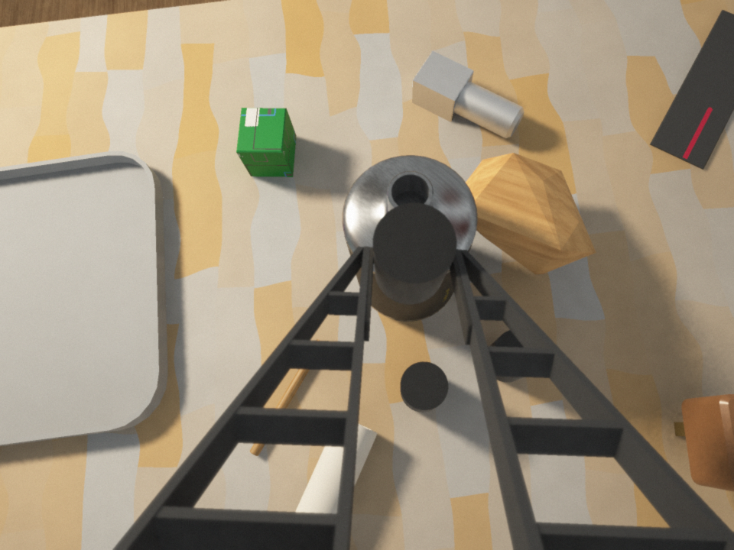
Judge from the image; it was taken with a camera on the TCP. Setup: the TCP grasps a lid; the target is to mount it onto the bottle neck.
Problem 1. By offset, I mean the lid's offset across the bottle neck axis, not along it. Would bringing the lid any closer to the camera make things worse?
Yes
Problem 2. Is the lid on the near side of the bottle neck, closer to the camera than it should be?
Yes
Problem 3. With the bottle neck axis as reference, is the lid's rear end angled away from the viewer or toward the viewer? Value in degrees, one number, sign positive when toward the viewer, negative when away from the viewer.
3
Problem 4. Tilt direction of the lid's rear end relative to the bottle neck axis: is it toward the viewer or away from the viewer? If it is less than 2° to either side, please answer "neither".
Toward
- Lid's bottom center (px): (409, 270)
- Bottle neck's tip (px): (410, 191)
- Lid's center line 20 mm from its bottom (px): (412, 254)
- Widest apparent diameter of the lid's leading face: 69 px
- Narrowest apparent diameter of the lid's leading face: 66 px
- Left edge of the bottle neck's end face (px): (387, 191)
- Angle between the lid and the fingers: 40°
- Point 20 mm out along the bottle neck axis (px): (411, 165)
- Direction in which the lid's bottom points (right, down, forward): [0.03, 0.22, 0.98]
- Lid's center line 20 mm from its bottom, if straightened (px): (410, 250)
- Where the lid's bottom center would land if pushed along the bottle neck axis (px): (408, 281)
